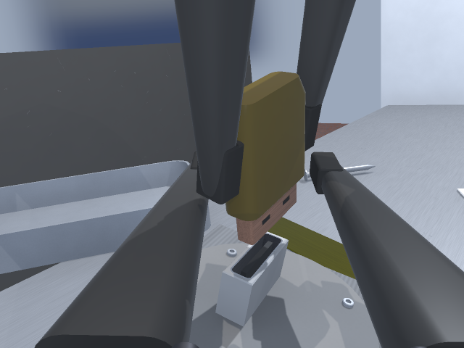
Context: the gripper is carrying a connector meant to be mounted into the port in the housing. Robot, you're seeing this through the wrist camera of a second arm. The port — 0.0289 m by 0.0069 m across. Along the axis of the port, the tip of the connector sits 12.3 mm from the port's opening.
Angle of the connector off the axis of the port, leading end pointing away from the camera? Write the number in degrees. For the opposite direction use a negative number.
10
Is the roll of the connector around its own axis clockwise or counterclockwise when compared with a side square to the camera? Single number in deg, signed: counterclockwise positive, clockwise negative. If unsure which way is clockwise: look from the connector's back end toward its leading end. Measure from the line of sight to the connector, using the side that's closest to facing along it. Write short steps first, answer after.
Across its leading end, its midline runs from (260, 216) to (276, 222)
Square to the camera, that would run from (259, 219) to (278, 219)
So it's rolled about 34° clockwise
Answer: -34
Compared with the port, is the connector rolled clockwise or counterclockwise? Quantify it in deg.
Clockwise, 9°
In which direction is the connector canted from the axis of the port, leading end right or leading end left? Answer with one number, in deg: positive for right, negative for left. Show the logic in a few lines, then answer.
Leading end at (268, 219)
30 mm back along its center line: (265, 140)
If it were straight, that would be at (286, 136)
The difference has a component of 19.6 px left
At about 3.28 px/mm, that's 19.6 / 3.28 = 6.0 mm
Its back end leans asin(6.0 / 30) = 12° that way, so its leading end points right
Answer: 12
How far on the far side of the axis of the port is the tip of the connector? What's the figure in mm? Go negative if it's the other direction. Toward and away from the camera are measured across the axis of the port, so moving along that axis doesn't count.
3.1
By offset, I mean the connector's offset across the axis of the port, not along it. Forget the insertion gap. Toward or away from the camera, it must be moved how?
Toward the camera
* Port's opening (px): (258, 254)
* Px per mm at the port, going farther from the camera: 1.6
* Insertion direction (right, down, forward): [-0.15, 0.91, 0.40]
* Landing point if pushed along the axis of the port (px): (262, 249)
